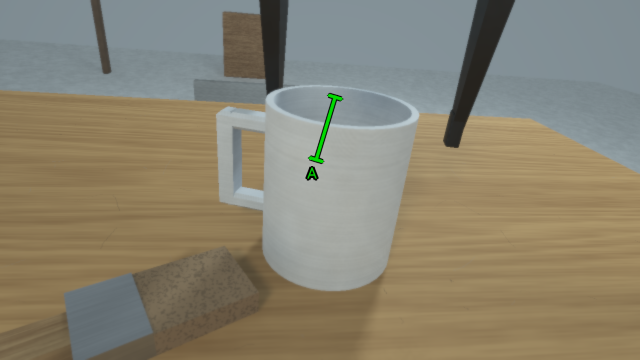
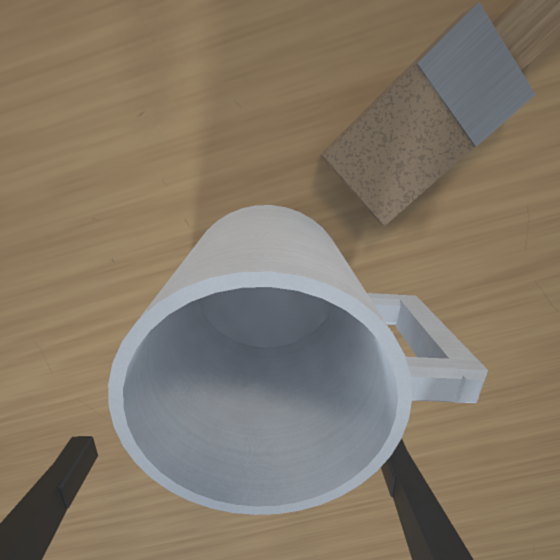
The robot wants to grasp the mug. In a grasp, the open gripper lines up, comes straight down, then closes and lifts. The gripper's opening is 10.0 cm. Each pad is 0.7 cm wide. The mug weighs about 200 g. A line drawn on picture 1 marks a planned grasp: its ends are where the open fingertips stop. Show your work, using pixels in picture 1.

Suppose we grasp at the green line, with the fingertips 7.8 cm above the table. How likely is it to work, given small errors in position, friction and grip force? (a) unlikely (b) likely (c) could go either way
Open fingertips: [316, 159] and [335, 97]
Way in: clear.
The fingers overlap it by 1.0 cm from their tips.
Width at the pads: 7.3 cm
Once gripped, the pads press on it about 10° from head-on.
Weight: about 200 g
Center of mass: [321, 189], 0.5 cm horizontally from the middle of where it's gripped
The pads can hold that.
Answer: b
